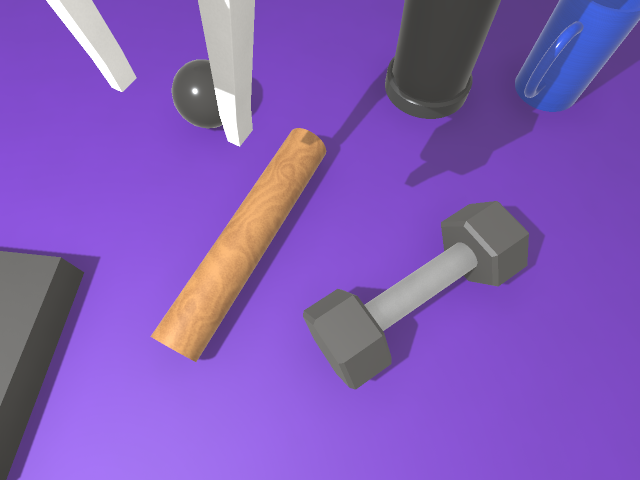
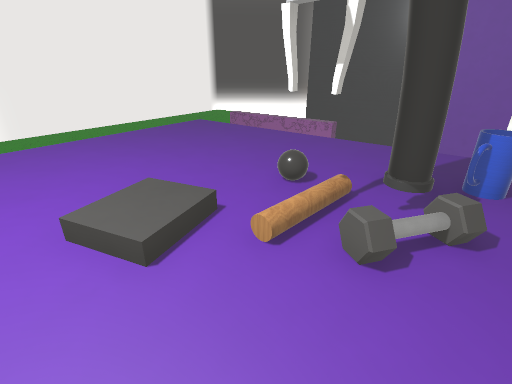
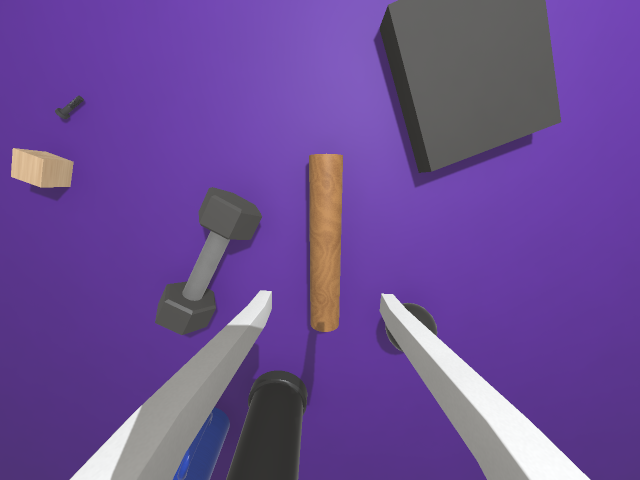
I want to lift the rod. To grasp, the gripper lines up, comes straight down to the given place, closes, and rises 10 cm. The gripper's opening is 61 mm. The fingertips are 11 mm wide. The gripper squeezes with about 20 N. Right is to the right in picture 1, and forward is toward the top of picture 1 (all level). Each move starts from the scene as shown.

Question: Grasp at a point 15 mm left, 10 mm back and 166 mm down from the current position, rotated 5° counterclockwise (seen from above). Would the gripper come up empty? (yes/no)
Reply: no

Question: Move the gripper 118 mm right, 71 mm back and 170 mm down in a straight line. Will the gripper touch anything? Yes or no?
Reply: Yes

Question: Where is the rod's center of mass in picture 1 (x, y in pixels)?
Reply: (248, 234)

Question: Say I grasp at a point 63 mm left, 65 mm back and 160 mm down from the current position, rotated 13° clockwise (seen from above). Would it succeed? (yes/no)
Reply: no

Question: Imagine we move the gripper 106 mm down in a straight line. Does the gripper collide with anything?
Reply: No.

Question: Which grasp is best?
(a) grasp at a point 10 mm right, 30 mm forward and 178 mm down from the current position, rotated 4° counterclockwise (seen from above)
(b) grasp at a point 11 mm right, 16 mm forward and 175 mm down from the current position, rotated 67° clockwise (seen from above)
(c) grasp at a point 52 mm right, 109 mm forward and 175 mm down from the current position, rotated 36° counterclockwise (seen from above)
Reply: (a)

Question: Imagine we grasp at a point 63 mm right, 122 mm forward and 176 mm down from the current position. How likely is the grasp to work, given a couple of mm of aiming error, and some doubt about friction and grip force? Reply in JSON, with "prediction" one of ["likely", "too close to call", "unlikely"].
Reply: {"prediction": "unlikely"}

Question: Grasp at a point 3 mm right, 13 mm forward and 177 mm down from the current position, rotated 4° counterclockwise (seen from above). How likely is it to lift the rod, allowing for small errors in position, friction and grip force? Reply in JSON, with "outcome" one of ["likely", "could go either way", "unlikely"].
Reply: {"outcome": "likely"}

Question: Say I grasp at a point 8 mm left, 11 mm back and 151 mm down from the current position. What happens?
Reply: It slips out of the fingers as they lift.
